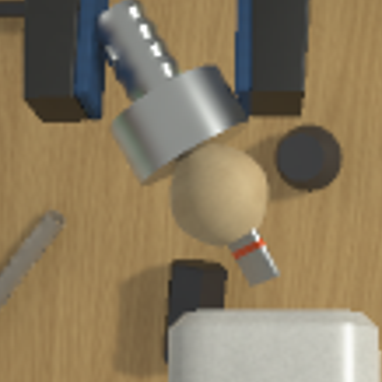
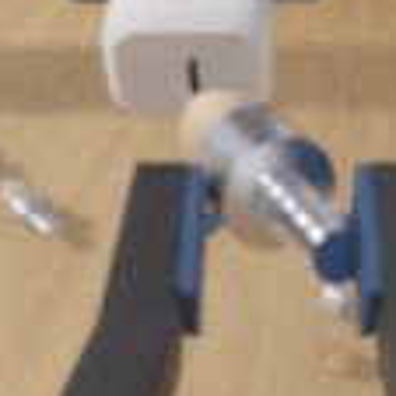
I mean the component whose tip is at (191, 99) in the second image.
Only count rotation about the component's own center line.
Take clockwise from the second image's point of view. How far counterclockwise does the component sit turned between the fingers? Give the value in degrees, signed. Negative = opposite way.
+30

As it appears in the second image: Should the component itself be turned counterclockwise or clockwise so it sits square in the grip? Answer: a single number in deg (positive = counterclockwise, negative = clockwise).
-30

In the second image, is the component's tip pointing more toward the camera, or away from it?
Away
